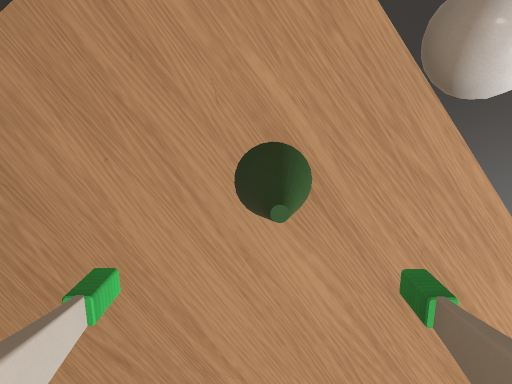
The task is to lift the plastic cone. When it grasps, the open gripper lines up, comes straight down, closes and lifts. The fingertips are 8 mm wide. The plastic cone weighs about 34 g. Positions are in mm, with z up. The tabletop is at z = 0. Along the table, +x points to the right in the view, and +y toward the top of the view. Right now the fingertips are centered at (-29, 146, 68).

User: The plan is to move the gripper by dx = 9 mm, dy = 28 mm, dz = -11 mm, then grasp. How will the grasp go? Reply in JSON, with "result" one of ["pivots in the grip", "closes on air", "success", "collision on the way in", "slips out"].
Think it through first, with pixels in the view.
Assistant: Open fingertips: (147, 203) and (418, 203)
Their height above the table: 58 mm
Way in: clear.
The fingers overlap it by 7 mm from their tips.
Width at the pads: 10 mm
Once gripped, the pads press on it about 15° from head-on.
Weight: about 34 g
Center of mass: (274, 188), 2 mm horizontally from the middle of where it's gripped
The pads can hold that.
Answer: {"result": "success"}
